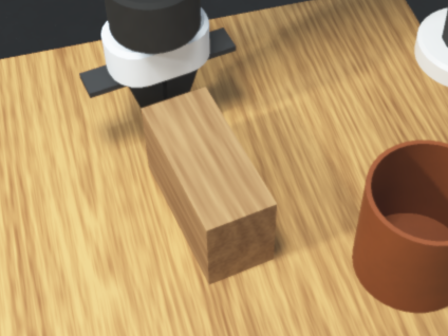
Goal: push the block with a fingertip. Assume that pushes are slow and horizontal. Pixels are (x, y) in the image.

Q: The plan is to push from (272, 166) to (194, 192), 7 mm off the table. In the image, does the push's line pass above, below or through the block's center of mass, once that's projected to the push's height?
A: Above it

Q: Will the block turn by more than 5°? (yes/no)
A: yes
